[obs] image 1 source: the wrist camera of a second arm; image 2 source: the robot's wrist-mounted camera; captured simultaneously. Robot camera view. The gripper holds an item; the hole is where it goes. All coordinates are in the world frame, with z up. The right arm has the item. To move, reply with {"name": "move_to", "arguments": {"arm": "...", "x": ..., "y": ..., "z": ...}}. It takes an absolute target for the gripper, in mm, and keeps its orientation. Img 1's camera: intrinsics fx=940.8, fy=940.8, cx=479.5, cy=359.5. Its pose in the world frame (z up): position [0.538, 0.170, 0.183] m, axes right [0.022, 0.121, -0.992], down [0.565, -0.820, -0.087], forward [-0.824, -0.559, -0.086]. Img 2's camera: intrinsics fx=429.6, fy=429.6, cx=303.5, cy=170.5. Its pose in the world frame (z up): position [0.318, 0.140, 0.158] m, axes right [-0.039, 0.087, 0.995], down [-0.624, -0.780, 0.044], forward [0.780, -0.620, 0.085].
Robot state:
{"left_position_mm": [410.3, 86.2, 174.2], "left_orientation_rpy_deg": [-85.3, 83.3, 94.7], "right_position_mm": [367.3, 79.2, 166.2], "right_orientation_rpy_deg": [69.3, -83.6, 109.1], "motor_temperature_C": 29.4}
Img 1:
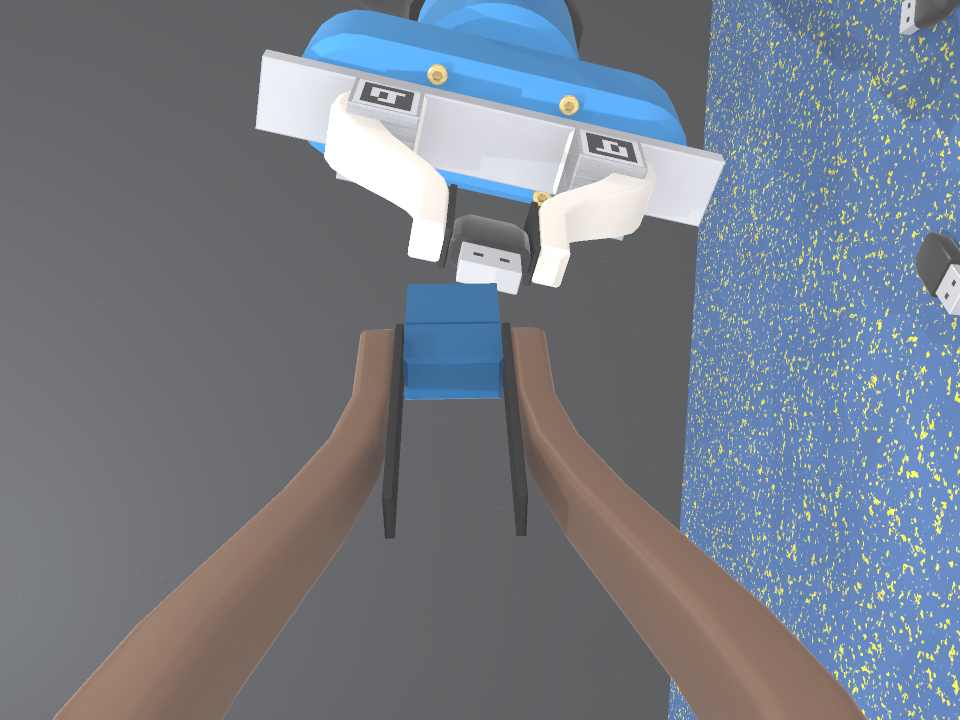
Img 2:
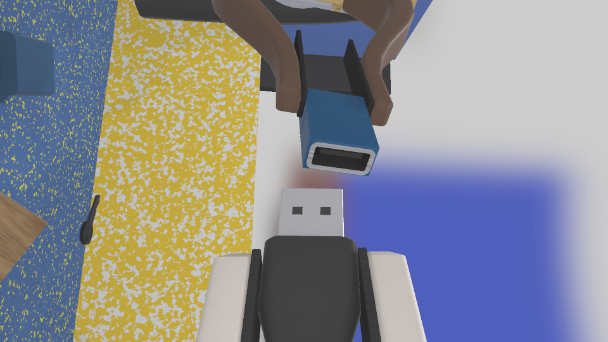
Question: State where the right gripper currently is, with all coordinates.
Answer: [367.3, 79.2, 166.2]
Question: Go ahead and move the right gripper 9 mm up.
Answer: {"name": "move_to", "arguments": {"arm": "right", "x": 367.3, "y": 79.2, "z": 175.2}}
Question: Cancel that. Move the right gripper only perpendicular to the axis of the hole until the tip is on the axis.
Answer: {"name": "move_to", "arguments": {"arm": "right", "x": 367.4, "y": 79.9, "z": 173.3}}
